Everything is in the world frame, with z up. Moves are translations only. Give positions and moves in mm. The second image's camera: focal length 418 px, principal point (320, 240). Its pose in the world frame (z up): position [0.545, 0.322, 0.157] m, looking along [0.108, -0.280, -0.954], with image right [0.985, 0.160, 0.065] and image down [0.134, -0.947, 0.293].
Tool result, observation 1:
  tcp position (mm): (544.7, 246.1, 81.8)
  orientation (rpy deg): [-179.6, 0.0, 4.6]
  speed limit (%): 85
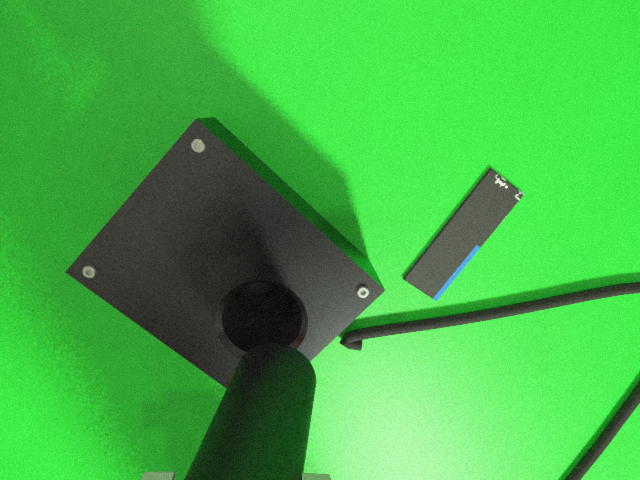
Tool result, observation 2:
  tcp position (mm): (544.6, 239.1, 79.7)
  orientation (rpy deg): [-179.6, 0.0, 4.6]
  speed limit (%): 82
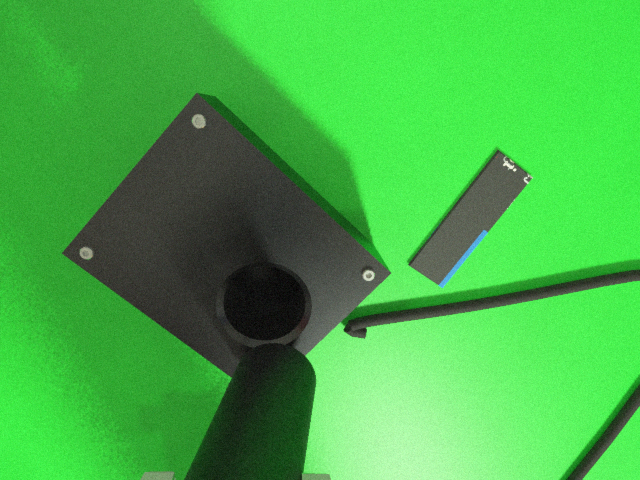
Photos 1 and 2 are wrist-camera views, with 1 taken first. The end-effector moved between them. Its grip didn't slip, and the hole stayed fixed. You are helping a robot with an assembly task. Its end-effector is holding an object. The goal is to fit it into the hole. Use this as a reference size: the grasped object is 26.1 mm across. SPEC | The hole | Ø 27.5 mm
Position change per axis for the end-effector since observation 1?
(-0.1, -7.0, -2.1)
